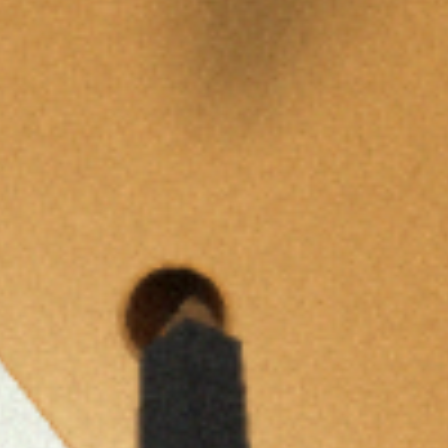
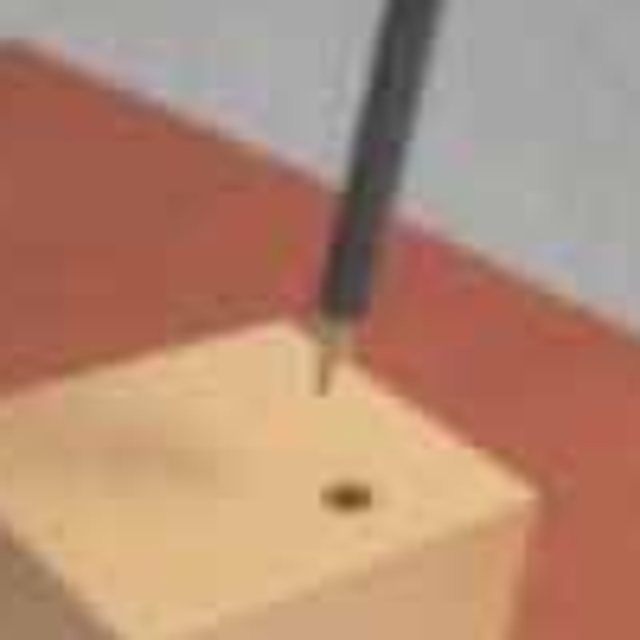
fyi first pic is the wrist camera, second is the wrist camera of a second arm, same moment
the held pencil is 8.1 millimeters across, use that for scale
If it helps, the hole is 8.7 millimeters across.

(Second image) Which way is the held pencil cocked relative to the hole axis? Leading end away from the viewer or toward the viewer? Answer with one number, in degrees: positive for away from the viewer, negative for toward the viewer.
0
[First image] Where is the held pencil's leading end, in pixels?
(192, 301)
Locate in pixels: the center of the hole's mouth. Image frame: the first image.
(176, 319)
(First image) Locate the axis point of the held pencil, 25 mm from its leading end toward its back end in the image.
(194, 437)
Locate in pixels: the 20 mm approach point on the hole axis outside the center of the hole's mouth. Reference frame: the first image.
(180, 388)
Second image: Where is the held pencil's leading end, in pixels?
(320, 395)
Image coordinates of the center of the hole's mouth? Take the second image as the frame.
(345, 494)
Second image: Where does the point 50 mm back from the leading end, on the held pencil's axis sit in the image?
(397, 77)
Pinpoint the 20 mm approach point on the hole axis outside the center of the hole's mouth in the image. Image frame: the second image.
(361, 378)
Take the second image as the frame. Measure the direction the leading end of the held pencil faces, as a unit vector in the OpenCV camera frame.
[-0.15, 0.85, 0.51]
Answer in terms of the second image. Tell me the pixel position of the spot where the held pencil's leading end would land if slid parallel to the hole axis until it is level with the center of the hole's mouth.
(307, 488)
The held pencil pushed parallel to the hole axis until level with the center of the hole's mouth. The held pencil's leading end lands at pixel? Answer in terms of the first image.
(188, 252)
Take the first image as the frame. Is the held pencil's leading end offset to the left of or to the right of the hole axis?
right
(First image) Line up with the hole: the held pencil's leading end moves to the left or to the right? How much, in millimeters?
left, 1.1 mm
